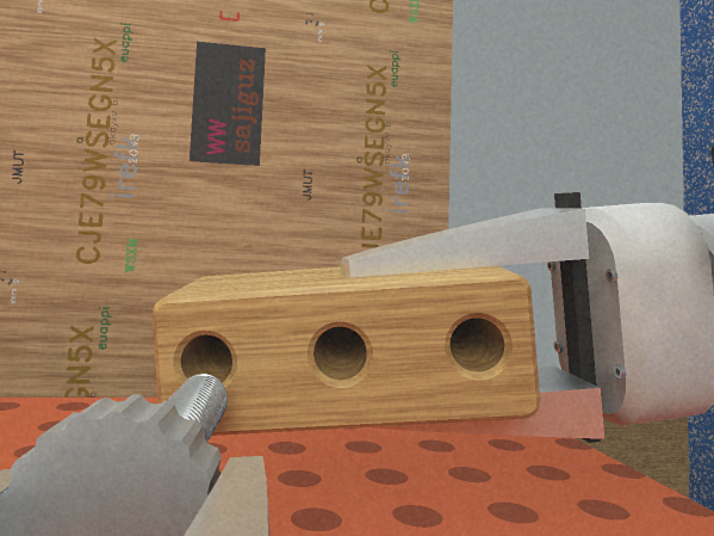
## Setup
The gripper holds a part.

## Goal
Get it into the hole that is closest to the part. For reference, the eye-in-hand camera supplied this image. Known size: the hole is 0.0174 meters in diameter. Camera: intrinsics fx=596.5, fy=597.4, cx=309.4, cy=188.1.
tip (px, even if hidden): (203, 398)
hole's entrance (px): (205, 363)
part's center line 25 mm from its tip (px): (186, 421)
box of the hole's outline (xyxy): [179, 336, 231, 389]
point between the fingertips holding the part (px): (136, 488)
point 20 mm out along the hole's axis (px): (189, 381)
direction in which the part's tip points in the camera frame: [0.01, 0.10, 0.99]
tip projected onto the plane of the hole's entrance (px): (208, 391)
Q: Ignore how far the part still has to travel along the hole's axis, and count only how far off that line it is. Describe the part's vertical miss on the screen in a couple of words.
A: Too far down
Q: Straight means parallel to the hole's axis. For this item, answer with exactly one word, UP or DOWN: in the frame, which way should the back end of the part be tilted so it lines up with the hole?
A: DOWN
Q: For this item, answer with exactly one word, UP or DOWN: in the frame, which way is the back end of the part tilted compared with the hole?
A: UP
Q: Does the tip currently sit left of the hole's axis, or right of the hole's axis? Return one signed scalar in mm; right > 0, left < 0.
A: +1.2
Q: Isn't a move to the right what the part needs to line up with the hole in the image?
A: No
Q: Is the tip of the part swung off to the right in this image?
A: No.
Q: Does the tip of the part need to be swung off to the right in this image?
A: Yes.
